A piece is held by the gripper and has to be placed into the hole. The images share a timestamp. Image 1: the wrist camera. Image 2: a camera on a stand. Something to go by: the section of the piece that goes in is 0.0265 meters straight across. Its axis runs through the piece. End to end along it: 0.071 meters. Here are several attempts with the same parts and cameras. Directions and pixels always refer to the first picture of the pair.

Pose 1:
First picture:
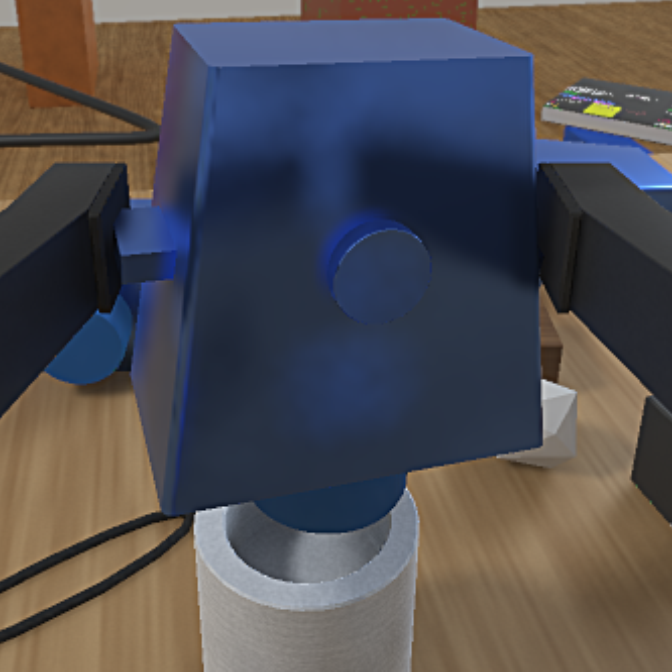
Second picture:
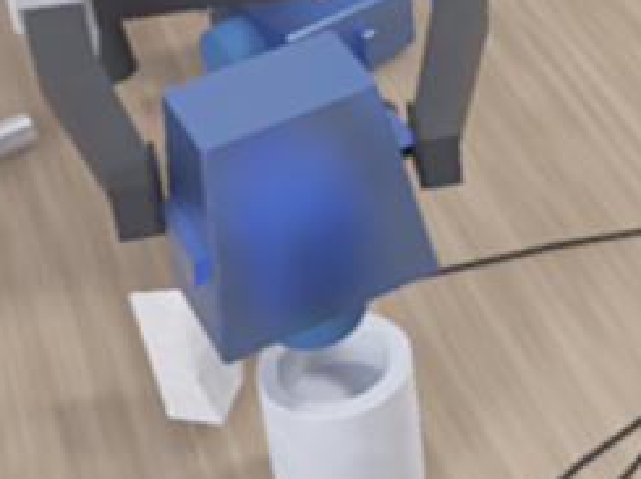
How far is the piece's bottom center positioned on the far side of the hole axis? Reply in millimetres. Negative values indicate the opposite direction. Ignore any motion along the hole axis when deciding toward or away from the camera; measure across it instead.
-4.8

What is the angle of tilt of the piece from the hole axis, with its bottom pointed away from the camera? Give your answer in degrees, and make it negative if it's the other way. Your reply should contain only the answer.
-2
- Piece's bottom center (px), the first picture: [323, 477]

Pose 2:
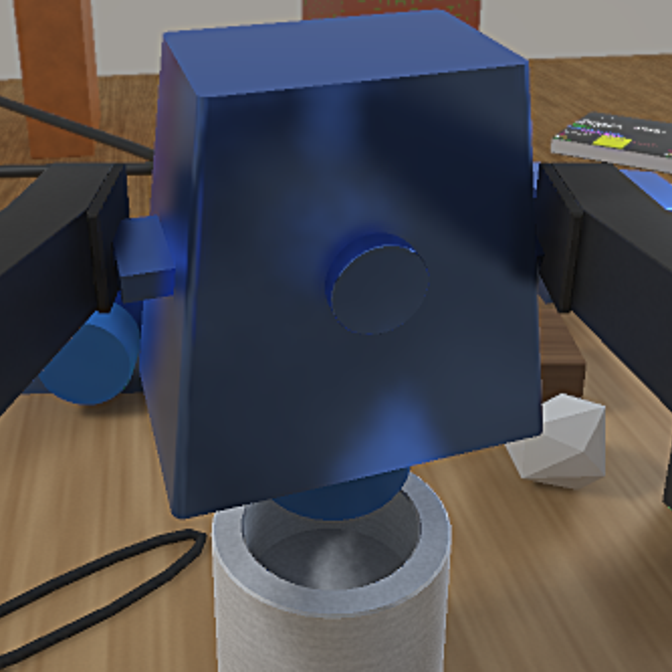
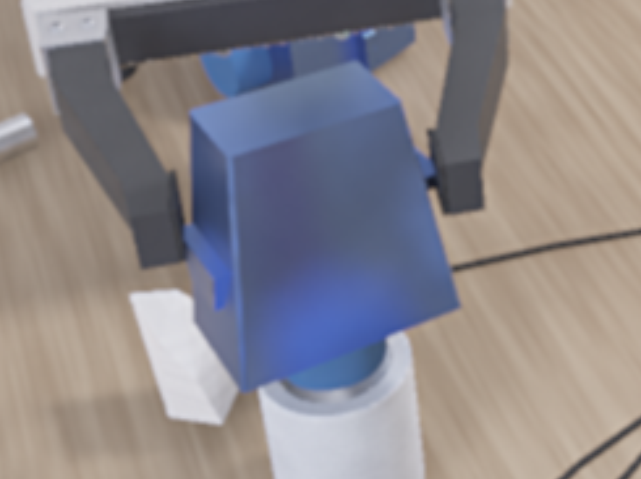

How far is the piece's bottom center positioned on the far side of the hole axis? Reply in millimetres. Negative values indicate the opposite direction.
6.4

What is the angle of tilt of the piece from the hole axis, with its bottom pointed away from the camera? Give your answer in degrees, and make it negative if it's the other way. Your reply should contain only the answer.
7
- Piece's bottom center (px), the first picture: [330, 461]
